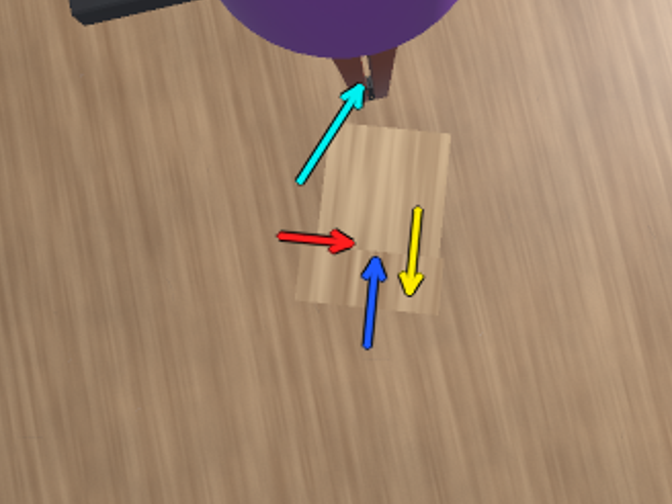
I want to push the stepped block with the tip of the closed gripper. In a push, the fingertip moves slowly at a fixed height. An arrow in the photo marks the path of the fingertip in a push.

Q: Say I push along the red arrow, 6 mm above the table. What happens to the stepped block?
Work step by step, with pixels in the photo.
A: The push goes from (280, 236) to (349, 243).
In the photo, it goes mostly right.
The center of mass is at (377, 246).
The push's line passes through the center of mass.
Pushing right, through the center of mass, slides it with almost no turn.
Answer: It slides along with almost no turn.
